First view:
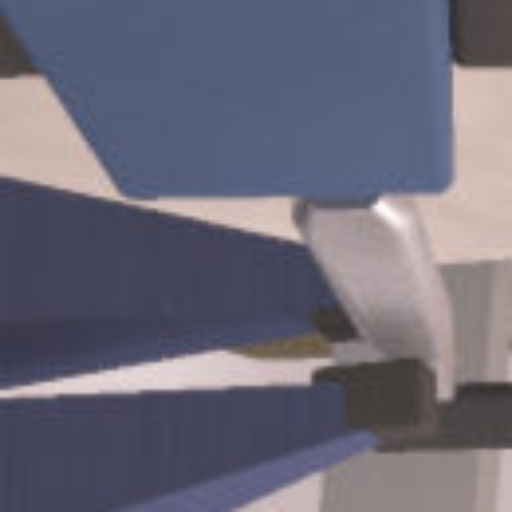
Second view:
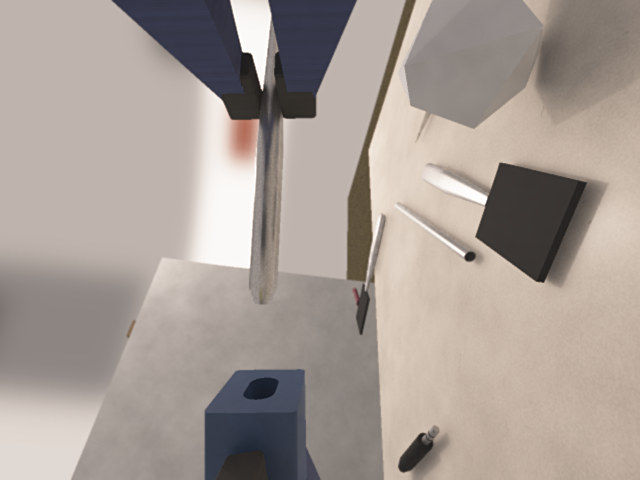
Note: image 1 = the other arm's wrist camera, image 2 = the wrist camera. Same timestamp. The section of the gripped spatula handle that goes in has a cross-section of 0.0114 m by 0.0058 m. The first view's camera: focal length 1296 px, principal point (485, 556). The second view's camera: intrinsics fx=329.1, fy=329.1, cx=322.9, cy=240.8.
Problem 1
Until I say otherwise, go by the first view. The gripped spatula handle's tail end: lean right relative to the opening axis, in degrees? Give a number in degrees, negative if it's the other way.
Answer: 4.5

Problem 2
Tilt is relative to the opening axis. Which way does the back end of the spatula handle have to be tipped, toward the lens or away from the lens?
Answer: Toward the lens

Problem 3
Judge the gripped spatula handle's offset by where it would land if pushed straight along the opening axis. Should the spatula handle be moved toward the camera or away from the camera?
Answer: away from the camera

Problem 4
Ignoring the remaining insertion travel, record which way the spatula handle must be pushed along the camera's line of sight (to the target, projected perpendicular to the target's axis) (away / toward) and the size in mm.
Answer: Away, 0.6 mm
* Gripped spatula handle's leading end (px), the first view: (345, 190)
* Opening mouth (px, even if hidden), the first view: (285, 75)
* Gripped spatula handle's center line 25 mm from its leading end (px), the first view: (387, 280)
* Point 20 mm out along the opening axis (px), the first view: (321, 194)
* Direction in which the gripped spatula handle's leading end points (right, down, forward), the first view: [-0.07, -0.10, -0.99]
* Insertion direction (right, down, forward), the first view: [0.00, -0.15, -0.99]
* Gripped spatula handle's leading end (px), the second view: (262, 303)
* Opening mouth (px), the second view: (261, 387)
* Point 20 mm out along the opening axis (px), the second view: (261, 301)
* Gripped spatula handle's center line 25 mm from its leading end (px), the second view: (267, 201)
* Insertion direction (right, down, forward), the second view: [0.02, 1.00, -0.04]
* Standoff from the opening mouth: 19.2 mm
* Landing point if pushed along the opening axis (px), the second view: (263, 384)
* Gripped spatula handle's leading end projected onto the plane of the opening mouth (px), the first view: (316, 75)
